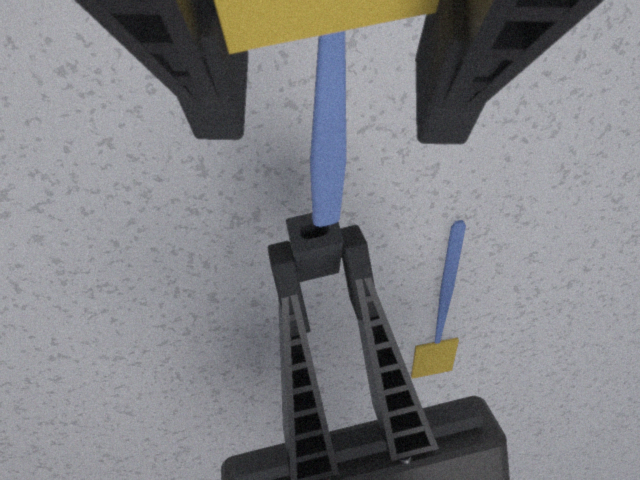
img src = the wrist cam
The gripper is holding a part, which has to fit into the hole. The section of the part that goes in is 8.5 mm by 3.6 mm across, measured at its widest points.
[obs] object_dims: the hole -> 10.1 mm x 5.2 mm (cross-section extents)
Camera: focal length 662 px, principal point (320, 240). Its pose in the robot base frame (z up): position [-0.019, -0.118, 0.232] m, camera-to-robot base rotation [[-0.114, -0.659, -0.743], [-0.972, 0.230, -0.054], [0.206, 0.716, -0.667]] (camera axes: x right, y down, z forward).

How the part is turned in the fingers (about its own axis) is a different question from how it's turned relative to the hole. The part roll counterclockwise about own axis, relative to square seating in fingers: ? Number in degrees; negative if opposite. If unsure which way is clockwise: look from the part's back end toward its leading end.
+14

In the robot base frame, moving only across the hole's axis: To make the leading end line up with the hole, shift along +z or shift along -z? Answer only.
-z

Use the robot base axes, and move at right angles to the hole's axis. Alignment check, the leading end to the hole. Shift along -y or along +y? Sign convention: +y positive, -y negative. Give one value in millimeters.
+3.3

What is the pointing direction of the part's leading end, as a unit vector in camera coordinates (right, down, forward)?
[0.00, 0.21, 0.98]

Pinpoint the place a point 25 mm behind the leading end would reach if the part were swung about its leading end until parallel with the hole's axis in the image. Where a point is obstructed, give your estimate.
(326, 197)

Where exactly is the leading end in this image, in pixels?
(326, 221)

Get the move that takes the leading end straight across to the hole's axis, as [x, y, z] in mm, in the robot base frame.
[1.5, 3.3, -2.9]

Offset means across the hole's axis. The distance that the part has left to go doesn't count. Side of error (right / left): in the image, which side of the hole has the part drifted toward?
Right

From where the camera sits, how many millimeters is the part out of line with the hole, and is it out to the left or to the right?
4.0 mm, to the right

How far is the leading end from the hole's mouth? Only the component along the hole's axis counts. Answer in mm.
19.2 mm

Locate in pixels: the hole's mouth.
(314, 230)

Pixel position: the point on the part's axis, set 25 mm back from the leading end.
(326, 200)

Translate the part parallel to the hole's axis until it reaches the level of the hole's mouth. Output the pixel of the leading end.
(326, 237)

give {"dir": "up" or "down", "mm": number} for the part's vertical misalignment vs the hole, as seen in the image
{"dir": "down", "mm": 2.4}

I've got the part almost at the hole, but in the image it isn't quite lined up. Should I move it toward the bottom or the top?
top

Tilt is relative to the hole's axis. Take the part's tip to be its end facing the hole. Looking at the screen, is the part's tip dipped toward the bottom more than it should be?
No

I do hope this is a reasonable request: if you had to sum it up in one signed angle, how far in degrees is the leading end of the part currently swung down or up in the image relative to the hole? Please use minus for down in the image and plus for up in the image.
+2°

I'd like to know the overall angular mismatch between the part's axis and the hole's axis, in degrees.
2°
